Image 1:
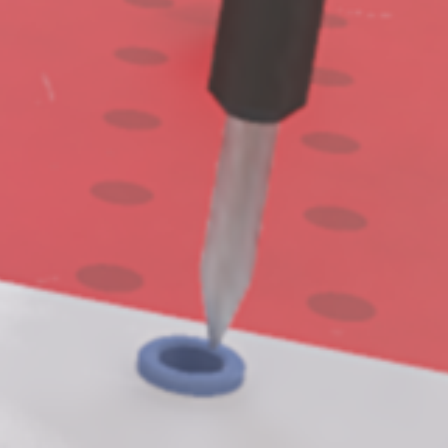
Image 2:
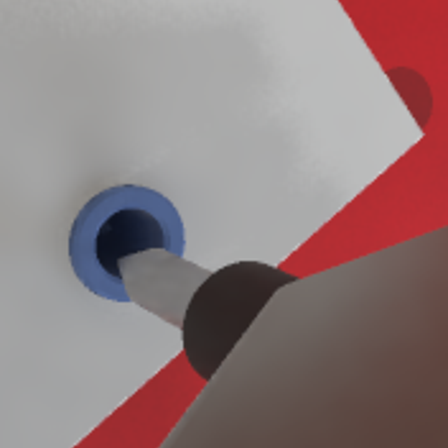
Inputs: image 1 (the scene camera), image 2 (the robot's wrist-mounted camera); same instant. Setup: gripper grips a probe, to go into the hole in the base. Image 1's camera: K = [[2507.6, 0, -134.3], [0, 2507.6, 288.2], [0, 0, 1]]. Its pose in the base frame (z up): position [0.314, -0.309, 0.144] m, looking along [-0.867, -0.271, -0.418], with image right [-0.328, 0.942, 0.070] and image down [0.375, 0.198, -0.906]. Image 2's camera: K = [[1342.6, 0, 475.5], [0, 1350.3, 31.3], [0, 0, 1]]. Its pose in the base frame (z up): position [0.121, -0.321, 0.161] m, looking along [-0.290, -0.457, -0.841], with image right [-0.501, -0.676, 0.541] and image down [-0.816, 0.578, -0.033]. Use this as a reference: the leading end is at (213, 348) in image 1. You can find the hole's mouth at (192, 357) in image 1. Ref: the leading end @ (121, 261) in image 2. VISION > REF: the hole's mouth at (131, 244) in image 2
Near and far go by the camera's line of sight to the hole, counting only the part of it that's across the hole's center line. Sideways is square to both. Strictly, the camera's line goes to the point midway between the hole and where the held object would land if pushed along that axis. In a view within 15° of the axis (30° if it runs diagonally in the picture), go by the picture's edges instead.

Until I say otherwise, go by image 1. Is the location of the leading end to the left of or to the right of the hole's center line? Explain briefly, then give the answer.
Leading end at (213, 348), hole at (192, 357)
Gap along the axis ≈ 1.3 mm
Pushed straight in, it lands at (211, 359)
Its miss has a component of 19.7 px to the right
Scale that way ≈ 9.91 px/mm
Offset = 19.7 / 9.91 = 2.0 mm
Answer: Right
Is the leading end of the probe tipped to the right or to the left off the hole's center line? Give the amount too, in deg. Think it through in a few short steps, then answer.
Leading end at (213, 348)
30 mm back along its center line: (262, 64)
If it were straight, that would be at (252, 70)
The difference has a component of 8.8 px to the right
At about 10.41 px/mm, that's 8.8 / 10.41 = 0.8 mm
Its tail end leans asin(0.8 / 30) = 2° that way, so its leading end points to the left
Answer: 2° left
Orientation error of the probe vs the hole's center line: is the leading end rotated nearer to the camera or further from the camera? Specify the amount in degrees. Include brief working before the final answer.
Leading end at (213, 348)
30 mm back along its center line: (262, 64)
If it were straight, that would be at (252, 70)
The difference has a component of 7.8 px further from the camera
At about 3.34 px/mm, that's 7.8 / 3.34 = 2.3 mm
Its tail end leans asin(2.3 / 30) = 4° that way, so its leading end points nearer to the camera
Answer: 4° nearer
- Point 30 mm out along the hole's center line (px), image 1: (230, 80)
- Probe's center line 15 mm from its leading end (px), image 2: (183, 293)
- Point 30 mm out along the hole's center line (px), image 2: (257, 282)
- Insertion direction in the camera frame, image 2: [-0.54, 0.03, 0.84]
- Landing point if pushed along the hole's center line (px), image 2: (117, 260)
